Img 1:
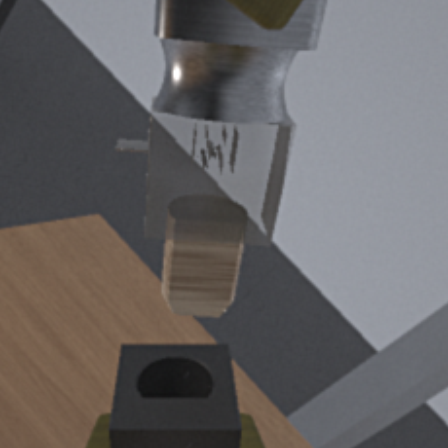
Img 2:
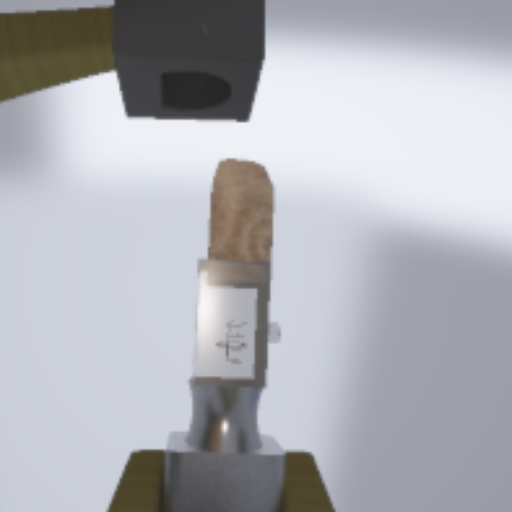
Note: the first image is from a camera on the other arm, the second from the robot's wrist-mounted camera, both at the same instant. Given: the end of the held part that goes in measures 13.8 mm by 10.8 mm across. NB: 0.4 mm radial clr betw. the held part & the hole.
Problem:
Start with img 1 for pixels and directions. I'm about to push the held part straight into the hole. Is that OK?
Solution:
No. Swing the held part's tail end 4.4° to the left, pivoting on its tip. Shift the held part 3.8 mm to the left and 8.5 mm toward the viewer. Then slide it straight in.
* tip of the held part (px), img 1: (195, 306)
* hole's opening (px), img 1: (175, 380)
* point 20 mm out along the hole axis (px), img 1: (175, 294)
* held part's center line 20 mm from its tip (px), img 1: (207, 213)
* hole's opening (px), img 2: (188, 92)
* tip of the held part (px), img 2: (235, 167)
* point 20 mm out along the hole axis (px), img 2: (186, 207)
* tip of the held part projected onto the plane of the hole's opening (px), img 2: (235, 104)
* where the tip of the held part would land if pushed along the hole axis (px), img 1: (194, 352)
